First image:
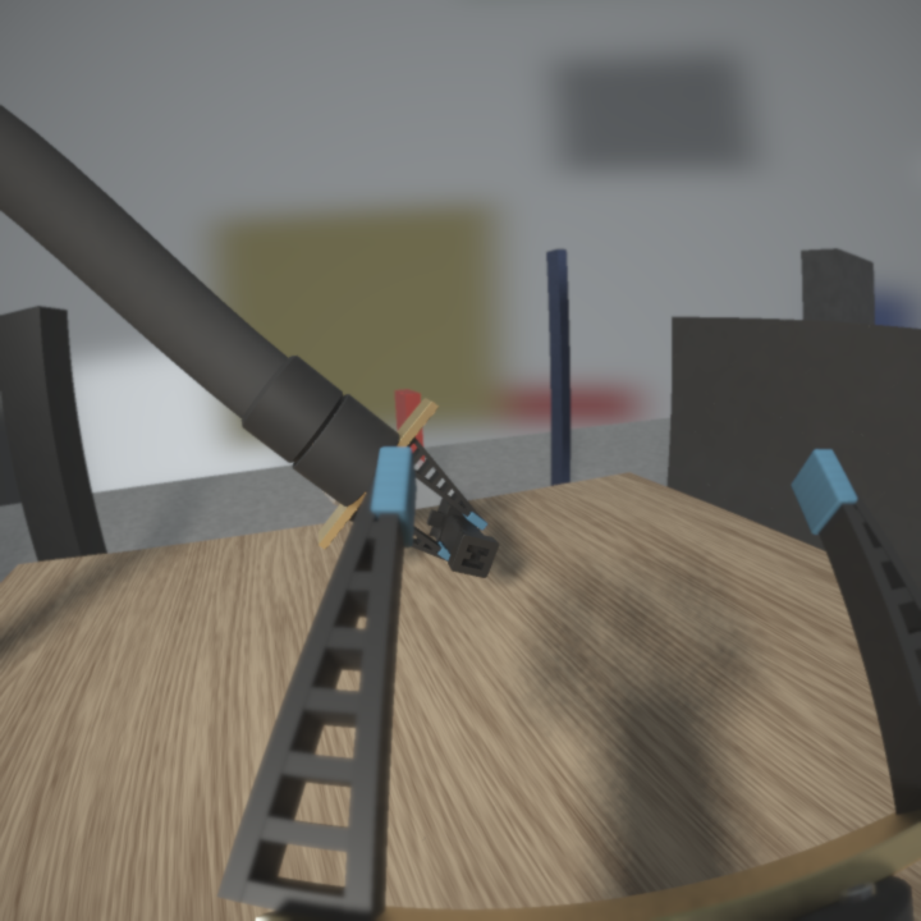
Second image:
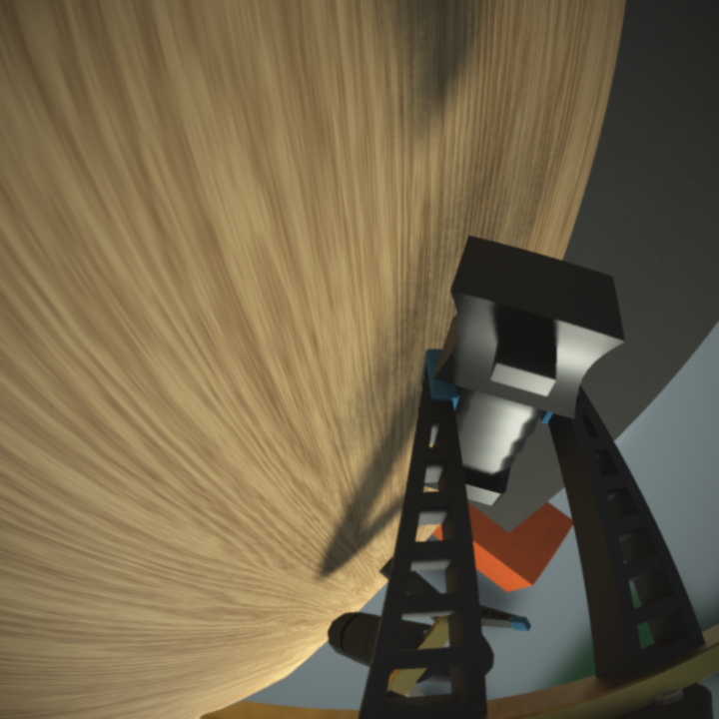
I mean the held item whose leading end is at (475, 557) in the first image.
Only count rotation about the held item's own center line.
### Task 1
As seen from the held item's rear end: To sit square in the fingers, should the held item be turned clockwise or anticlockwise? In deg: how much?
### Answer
20.8° anticlockwise
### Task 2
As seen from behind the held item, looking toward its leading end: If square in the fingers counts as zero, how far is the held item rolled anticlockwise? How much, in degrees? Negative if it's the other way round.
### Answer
-20.8
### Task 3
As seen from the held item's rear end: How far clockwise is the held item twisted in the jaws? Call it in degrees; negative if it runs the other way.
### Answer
20.8
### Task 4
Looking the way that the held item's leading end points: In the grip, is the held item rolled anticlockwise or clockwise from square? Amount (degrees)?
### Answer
20.8° clockwise
